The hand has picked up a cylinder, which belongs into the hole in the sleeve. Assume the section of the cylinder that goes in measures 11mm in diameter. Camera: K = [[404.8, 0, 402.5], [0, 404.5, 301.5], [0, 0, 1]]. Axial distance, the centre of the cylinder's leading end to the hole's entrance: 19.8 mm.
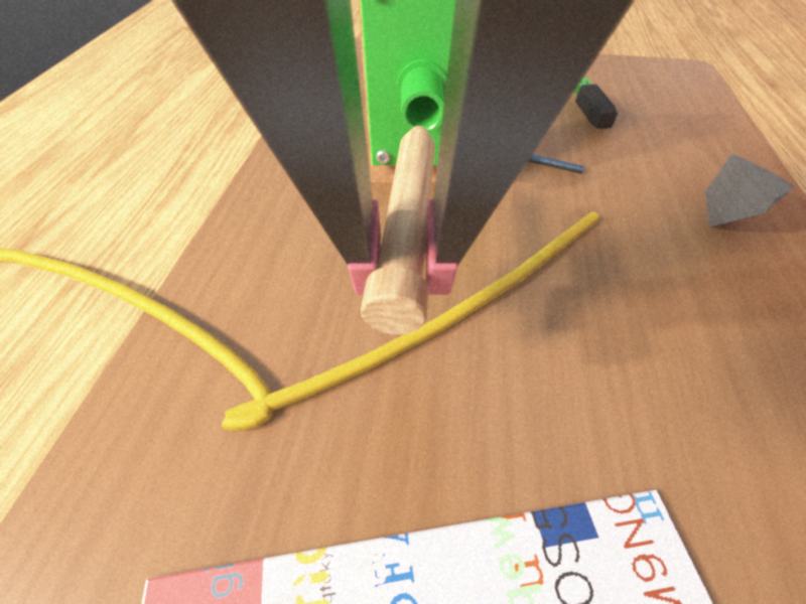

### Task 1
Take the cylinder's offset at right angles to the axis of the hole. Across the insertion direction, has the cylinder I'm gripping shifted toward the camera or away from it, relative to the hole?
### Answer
It has shifted toward the camera.
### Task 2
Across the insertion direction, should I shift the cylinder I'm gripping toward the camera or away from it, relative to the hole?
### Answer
I should shift it away from the camera.
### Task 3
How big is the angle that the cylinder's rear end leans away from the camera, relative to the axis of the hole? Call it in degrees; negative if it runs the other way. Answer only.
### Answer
-1
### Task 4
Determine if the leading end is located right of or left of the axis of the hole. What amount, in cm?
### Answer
left, 0.16 cm
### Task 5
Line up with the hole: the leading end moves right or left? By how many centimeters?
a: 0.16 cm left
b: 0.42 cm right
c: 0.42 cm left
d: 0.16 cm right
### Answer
d
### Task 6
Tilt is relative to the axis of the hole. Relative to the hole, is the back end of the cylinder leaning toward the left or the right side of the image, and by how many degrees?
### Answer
Toward the left side, 6 degrees
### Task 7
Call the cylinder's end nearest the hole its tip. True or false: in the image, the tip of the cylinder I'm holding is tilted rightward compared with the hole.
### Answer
True
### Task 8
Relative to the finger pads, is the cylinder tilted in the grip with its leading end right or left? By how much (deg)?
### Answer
right, 6 deg
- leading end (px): [419, 135]
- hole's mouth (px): [423, 113]
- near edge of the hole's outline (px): [422, 96]
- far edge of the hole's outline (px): [423, 129]
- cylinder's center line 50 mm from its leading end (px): [403, 243]
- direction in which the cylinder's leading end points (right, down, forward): [0.10, -0.79, 0.61]
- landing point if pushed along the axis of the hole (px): [418, 105]
